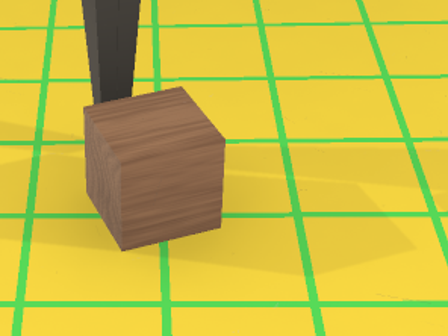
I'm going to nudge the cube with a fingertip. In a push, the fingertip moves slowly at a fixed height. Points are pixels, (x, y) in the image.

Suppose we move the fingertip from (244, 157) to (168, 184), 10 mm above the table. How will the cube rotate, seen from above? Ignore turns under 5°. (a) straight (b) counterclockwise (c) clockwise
a
